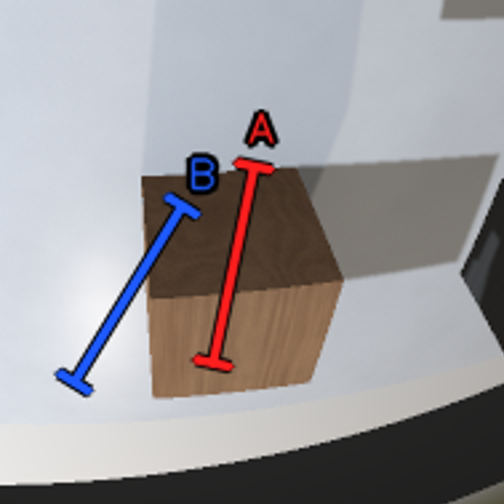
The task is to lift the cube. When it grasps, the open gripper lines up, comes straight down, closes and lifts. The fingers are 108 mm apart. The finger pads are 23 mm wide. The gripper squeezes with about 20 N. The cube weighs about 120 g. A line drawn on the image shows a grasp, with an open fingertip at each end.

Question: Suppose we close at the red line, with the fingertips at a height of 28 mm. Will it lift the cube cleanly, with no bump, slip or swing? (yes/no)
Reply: yes
